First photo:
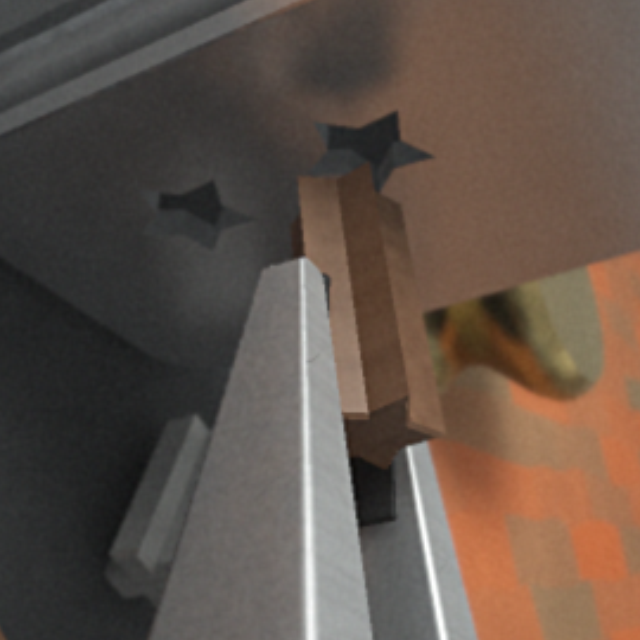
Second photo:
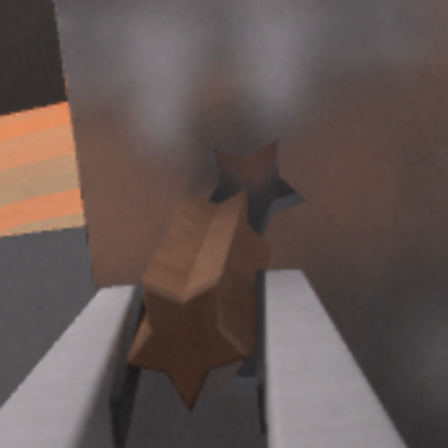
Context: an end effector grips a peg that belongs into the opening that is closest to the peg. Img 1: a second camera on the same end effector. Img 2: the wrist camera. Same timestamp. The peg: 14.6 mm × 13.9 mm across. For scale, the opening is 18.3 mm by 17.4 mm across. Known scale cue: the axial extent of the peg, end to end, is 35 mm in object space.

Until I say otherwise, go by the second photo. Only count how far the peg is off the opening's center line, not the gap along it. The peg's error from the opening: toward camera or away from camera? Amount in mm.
Away from camera, 2.0 mm.
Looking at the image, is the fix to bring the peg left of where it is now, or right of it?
The fix is to bring it right.
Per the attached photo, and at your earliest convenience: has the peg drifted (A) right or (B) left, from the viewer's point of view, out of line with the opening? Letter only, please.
B
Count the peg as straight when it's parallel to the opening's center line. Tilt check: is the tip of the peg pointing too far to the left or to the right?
right
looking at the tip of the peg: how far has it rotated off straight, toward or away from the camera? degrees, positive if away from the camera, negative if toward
+8°
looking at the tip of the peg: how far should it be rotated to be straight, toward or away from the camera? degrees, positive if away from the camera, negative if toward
-8°
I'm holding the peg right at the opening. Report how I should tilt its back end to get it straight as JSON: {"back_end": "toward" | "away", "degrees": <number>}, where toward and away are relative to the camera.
{"back_end": "away", "degrees": 8}
